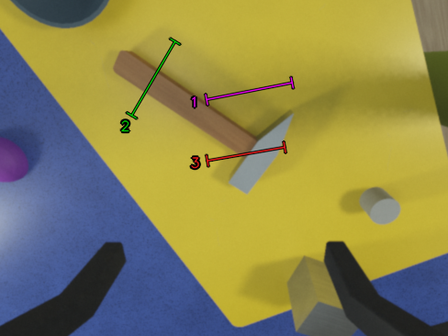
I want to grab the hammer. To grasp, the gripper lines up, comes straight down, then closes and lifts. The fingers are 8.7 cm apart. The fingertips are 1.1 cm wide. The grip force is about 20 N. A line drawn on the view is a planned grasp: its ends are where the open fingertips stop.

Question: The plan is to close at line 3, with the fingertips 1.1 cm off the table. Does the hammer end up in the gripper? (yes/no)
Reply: yes
